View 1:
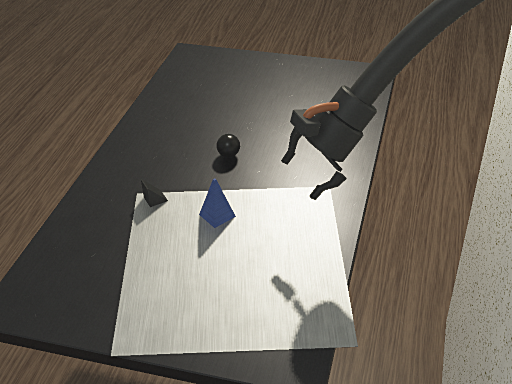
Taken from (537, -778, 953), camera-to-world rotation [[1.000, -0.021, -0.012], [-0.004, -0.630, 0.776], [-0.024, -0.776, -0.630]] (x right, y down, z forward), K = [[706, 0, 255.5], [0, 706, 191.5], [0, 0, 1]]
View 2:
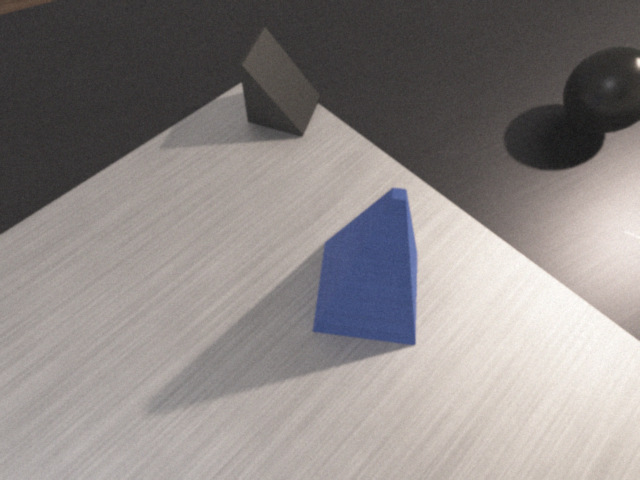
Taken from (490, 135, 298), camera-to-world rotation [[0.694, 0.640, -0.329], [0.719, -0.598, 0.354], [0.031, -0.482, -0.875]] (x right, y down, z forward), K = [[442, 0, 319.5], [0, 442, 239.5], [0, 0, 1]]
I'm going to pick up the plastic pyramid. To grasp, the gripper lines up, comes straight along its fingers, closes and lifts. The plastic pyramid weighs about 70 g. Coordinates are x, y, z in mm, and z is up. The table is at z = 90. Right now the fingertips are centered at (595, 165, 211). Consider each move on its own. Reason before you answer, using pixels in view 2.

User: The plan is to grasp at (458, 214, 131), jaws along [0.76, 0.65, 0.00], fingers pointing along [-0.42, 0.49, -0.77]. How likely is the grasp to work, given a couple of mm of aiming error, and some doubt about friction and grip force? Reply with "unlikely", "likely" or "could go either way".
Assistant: Open fingertips: (271, 259) and (513, 284)
Their height above the table: 41 mm
Way in: clear.
The fingers overlap it by 11 mm from their tips.
Width at the pads: 29 mm
Once gripped, the pads press on it about 15° from head-on.
Weight: about 70 g
Center of mass: (374, 271)
The pads can hold that.
Answer: likely

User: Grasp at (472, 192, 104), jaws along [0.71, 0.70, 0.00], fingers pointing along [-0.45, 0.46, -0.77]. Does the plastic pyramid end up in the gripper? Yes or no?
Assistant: Open fingertips: (255, 345) and (483, 352)
Their height above the table: 14 mm
Way in: clear.
Between the pads: nothing. They close 8 mm short of it.
Answer: No

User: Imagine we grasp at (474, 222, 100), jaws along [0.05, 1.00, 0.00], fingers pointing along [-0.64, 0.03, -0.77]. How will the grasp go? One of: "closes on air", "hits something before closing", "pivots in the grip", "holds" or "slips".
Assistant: Open fingertips: (336, 383) and (482, 249)
Their height above the table: 10 mm
Way in: clear.
The fingers overlap it by 10 mm from their tips.
They meet a corner or a slope.
That's too steep for friction to hold.
Answer: slips

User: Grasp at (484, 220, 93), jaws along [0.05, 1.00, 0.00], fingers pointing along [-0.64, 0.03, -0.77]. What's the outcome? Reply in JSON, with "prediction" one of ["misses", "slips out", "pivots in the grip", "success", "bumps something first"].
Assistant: Open fingertips: (349, 406) and (492, 270)
Their height above the table: 3 mm
Way in: a finger hits the table at (502, 274).
Answer: {"prediction": "bumps something first"}
